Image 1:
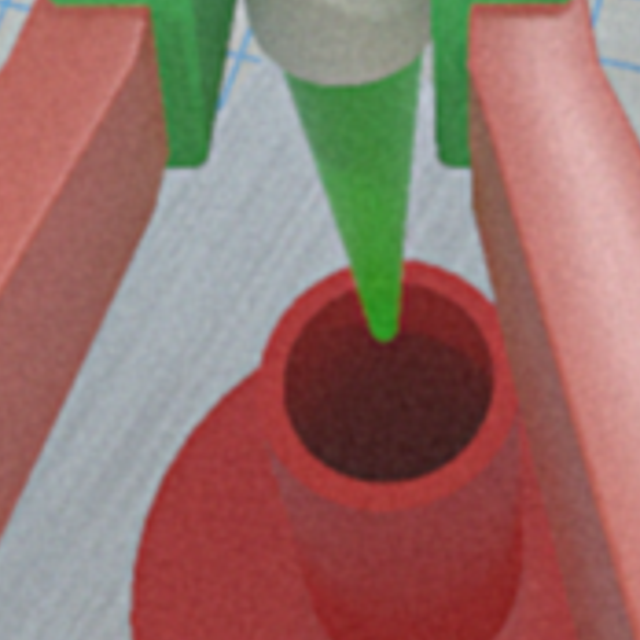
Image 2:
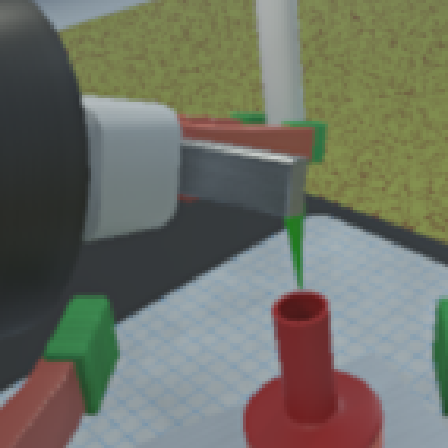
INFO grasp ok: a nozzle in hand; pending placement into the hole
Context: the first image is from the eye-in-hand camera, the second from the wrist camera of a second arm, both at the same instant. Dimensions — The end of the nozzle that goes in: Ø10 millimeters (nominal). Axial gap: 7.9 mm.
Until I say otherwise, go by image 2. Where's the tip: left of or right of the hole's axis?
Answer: right

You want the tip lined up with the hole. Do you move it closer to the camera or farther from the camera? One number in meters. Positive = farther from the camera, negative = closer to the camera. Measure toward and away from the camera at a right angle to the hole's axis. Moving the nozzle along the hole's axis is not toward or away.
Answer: -0.0010

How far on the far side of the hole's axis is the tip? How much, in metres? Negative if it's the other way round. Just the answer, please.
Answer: 0.0010
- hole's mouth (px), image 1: [388, 379]
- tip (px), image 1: [384, 328]
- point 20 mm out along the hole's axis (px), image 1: [374, 278]
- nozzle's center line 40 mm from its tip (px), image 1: [355, 80]
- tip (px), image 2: [300, 287]
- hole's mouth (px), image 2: [300, 307]
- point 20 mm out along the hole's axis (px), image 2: [295, 261]
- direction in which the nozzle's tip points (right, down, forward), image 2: [0.05, 0.80, 0.59]
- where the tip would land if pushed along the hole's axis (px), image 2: [302, 305]
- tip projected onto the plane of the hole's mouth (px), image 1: [389, 366]
